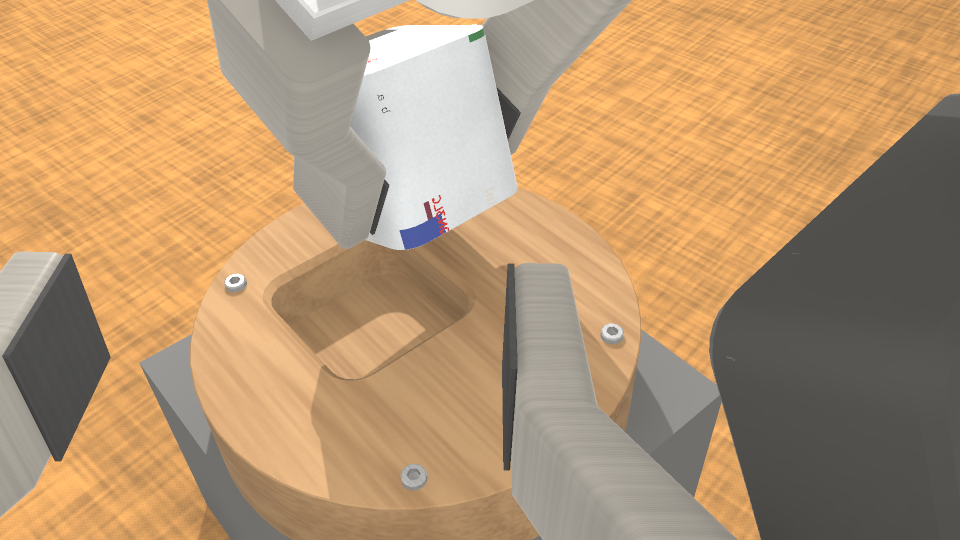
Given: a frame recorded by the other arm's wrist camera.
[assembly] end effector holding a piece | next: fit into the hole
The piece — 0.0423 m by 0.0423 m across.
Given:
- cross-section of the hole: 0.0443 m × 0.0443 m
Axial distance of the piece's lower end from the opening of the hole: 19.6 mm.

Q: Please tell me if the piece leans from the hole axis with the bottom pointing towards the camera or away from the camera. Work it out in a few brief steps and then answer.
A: If it were straight, the piece would be seen about 51° from end-on
It's seen about 69° from end-on
Its upper end leans 69 - 51 = 18° away from the camera, so its bottom points towards the camera
Final answer: towards
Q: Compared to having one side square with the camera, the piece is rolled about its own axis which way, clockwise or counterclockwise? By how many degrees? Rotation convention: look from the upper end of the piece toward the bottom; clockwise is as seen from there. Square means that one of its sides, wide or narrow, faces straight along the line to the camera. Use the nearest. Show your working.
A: Across its bottom, its midline runs from x=360, y=238 to x=477, y=177
Square to the camera, that would run from x=347, y=226 to x=495, y=186
So it's rolled about 32° counterclockwise
Final answer: counterclockwise, 32°
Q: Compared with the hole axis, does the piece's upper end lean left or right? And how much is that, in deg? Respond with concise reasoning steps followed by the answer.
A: Bottom at x=421, y=206
30 mm back along its center line: x=393, y=102
If it were straight, that would be at x=413, y=114
The difference has a component of 16.8 px left
At about 3.89 px/mm, that's 16.8 / 3.89 = 4.3 mm
Its upper end leans asin(4.3 / 30) = 8° that way, so its bottom points right
Final answer: left, 8°
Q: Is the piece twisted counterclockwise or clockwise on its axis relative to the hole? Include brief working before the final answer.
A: Across its bottom, its midline runs from x=360, y=238 to x=477, y=177
Matched to the hole, that would run from x=358, y=237 to x=480, y=177
So it's rolled about 3° counterclockwise
Final answer: counterclockwise
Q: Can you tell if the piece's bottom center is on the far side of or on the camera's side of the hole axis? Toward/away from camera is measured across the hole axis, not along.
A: far side
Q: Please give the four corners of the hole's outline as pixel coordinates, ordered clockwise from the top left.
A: x=259, y=291, x=386, y=223, x=479, y=300, x=347, y=384
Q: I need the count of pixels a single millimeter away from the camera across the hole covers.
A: 2.5
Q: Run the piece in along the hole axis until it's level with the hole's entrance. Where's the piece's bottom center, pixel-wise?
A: x=426, y=257
